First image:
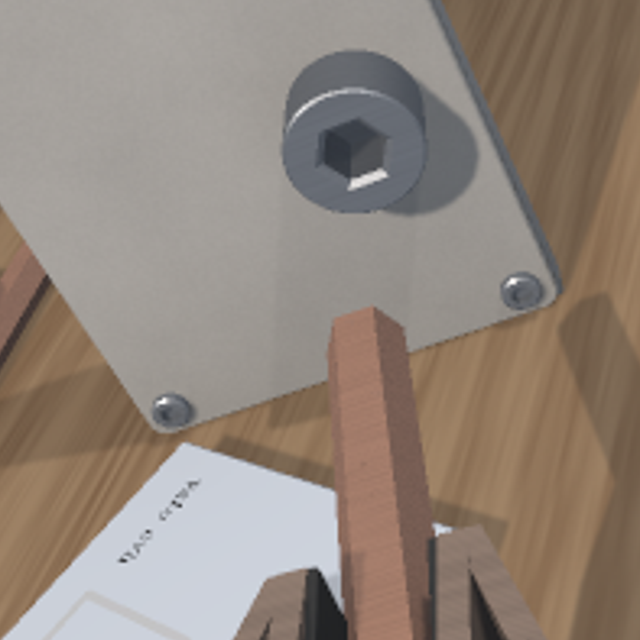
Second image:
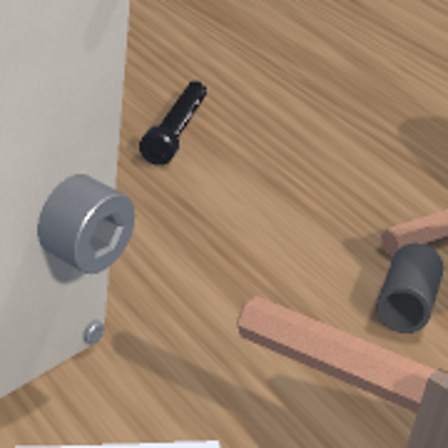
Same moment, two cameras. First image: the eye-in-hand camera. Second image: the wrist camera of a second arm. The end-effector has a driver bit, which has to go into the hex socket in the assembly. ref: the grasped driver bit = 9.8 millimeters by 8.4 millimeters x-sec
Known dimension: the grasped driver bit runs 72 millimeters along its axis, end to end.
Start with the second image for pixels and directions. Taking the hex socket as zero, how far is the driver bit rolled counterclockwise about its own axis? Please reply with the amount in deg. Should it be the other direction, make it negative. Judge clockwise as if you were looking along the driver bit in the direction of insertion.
-4

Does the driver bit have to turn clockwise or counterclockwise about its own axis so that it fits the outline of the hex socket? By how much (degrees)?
Counterclockwise, 4°

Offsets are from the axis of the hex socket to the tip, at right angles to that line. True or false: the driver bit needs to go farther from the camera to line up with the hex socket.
False

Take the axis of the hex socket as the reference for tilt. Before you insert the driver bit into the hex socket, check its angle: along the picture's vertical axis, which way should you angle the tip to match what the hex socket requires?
Up

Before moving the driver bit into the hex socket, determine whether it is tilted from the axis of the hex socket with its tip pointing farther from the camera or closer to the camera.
Closer

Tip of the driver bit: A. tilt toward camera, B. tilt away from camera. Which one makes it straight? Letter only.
B

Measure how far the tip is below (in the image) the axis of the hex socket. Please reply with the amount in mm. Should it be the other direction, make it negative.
1

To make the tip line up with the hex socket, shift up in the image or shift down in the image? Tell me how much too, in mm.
Up, 1 mm
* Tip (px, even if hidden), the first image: (364,337)
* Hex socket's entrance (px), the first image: (354,154)
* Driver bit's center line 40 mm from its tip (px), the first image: (389,564)
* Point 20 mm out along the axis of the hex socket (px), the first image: (353,230)
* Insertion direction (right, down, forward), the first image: [0.00, -0.54, 0.84]
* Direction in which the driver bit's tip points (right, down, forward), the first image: [-0.06, -0.47, 0.88]
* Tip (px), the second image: (246,315)
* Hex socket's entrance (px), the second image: (106,235)
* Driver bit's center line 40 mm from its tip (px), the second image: (406,383)
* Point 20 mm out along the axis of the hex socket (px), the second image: (170,270)
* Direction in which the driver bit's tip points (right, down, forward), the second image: [-0.78, -0.34, 0.53]
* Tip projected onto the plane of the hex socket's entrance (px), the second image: (108,238)
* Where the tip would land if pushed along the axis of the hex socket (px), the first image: (364,160)
